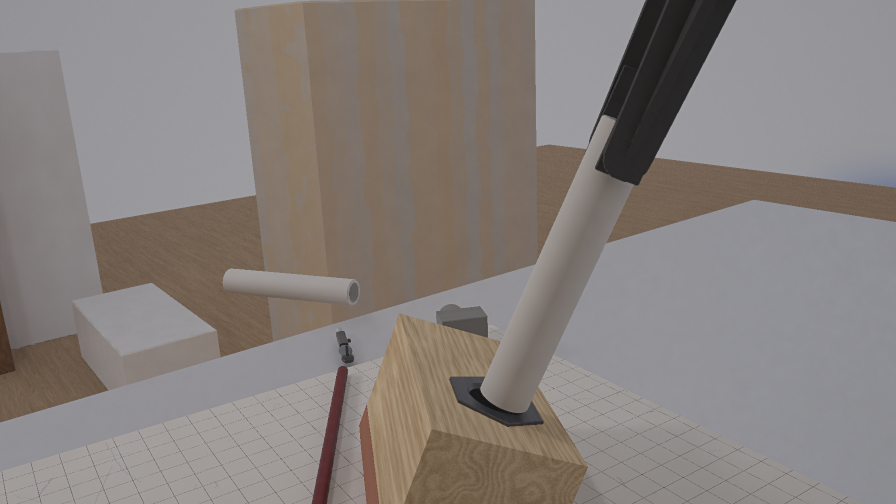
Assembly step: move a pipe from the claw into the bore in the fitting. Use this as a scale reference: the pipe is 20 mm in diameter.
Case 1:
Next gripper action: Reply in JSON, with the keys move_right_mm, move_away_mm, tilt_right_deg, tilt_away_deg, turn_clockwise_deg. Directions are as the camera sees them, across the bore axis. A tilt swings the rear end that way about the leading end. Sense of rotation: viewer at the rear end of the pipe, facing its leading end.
{"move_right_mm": -2.7, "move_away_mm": 2.7, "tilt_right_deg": -3, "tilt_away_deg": 4, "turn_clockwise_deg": 0}
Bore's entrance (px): (496, 398)
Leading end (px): (504, 397)
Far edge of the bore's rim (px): (499, 389)
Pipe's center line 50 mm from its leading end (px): (556, 284)
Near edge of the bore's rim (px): (492, 407)
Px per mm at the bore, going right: 2.6
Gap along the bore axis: 2.6 mm
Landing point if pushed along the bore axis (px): (502, 403)
